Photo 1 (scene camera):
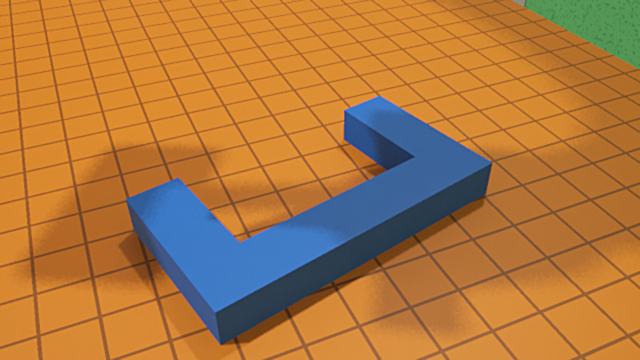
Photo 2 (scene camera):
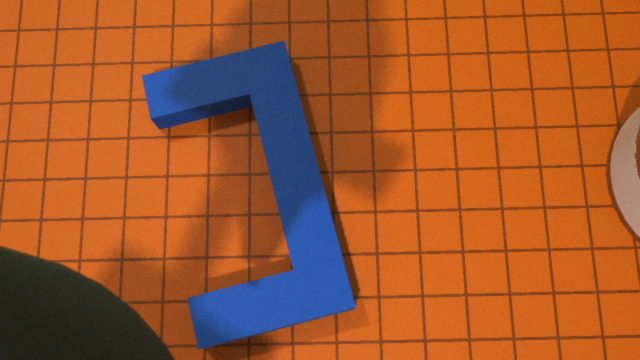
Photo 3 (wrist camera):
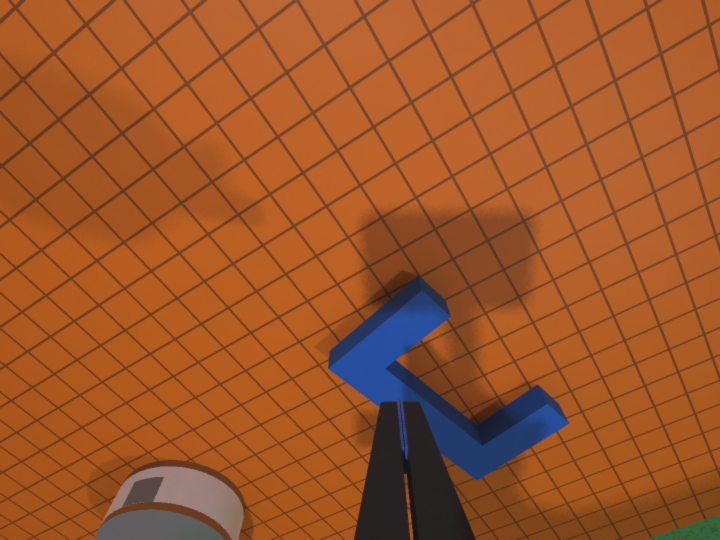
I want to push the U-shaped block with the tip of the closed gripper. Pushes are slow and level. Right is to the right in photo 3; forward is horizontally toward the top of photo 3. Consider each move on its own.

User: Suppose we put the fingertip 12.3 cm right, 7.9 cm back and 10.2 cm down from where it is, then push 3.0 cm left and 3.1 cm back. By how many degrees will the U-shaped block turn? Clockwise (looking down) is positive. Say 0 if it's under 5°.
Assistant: 14

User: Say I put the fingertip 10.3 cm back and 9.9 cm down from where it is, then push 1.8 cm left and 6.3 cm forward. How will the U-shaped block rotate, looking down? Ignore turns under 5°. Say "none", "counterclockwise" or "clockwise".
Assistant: clockwise

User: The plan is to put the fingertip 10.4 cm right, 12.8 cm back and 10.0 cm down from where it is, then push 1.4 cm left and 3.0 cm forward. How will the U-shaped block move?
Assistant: It slides, and turns counterclockwise by about 10° (seen from above).

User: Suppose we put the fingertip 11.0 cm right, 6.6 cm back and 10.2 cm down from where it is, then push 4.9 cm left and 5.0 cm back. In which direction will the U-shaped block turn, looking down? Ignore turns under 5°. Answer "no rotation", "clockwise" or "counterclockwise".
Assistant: clockwise

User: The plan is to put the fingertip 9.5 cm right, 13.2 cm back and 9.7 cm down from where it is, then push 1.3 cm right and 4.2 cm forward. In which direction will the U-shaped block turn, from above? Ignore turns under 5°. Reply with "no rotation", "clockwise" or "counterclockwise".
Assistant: counterclockwise

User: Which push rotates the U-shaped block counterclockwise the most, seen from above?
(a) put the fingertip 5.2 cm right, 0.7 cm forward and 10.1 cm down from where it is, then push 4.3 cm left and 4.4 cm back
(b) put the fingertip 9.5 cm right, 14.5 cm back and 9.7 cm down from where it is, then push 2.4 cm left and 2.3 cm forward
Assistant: (a)
